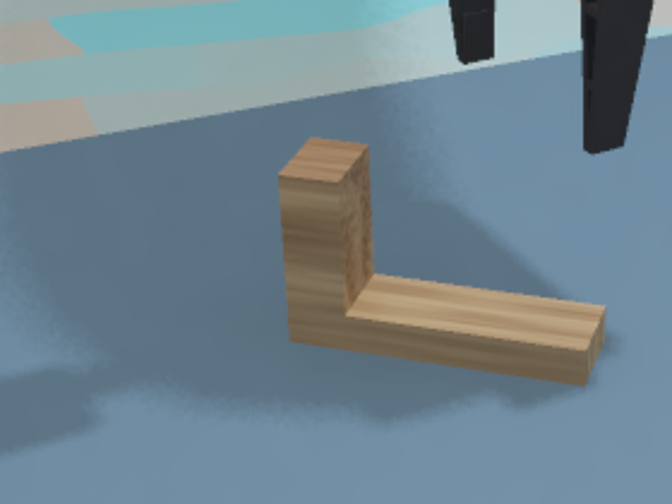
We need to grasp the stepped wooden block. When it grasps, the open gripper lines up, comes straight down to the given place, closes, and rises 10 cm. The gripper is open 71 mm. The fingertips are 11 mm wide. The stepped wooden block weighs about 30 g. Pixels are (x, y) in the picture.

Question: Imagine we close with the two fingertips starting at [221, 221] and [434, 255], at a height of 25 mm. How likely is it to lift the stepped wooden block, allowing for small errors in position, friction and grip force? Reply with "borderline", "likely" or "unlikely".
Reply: likely
